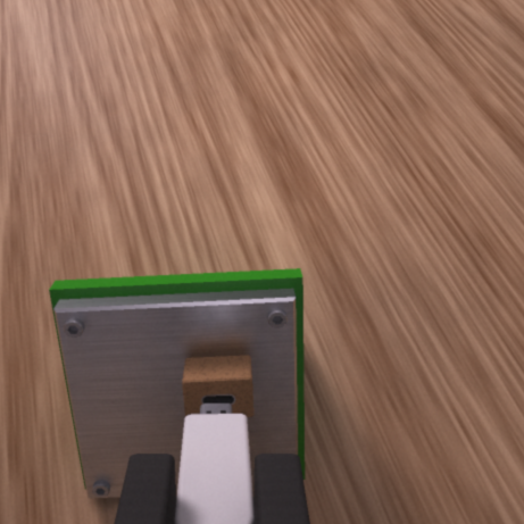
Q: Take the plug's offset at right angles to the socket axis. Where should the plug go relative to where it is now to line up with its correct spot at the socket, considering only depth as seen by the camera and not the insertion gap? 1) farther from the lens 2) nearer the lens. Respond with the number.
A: 1

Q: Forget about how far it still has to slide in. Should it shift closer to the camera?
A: No

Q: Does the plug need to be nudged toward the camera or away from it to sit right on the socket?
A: Away from it

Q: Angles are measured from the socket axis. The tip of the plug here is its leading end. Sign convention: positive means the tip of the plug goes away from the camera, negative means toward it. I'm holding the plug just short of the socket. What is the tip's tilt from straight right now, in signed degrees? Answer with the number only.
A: 4

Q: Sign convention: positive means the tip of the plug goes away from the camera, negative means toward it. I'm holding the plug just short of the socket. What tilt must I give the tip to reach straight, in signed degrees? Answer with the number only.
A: -4

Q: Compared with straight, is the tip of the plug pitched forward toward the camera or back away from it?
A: The tip is pitched back away from the camera.
